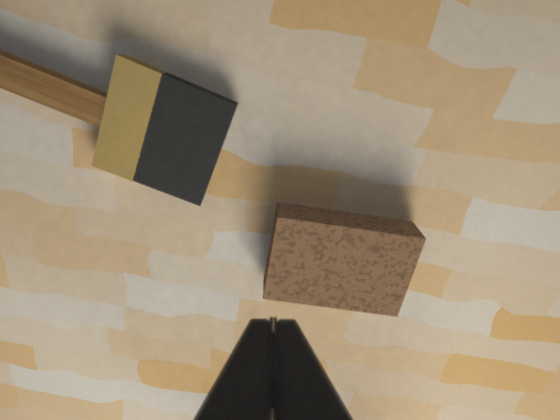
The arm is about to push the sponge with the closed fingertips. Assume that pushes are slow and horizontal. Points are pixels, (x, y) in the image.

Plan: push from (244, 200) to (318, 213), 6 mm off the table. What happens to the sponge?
It slides, and turns clockwise by about 20° (seen from above).
